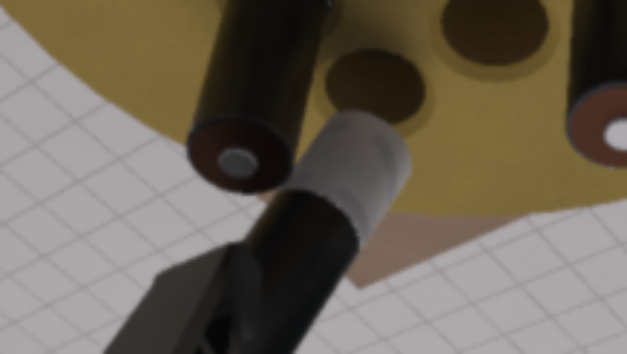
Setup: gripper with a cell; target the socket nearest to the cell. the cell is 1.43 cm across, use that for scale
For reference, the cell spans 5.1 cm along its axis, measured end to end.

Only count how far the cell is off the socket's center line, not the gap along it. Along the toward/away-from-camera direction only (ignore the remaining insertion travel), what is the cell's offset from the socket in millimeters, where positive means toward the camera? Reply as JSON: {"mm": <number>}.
{"mm": 1.1}
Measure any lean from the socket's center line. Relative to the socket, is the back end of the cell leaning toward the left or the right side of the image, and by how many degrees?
Toward the left side, 18.0 degrees
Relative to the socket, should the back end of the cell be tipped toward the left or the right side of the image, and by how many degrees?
Toward the right side, 18.0 degrees
